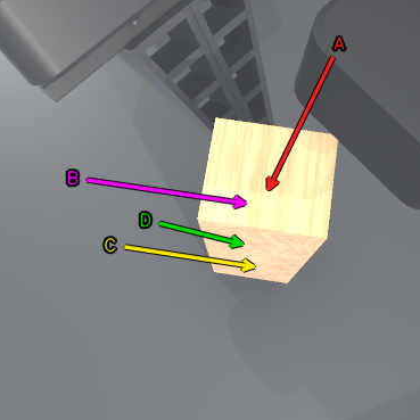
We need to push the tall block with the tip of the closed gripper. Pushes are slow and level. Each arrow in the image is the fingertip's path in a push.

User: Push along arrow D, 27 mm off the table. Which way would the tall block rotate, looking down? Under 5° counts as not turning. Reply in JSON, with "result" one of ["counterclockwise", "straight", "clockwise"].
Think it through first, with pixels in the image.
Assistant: The push goes from [160, 223] to [241, 243].
In the image, it goes mostly right.
The center of mass is at [260, 221]. Projected to the push's height, it's at [257, 234].
The push's line passes below the center of mass.
Pushing right, below the center of mass, turns it counterclockwise.
Answer: {"result": "counterclockwise"}
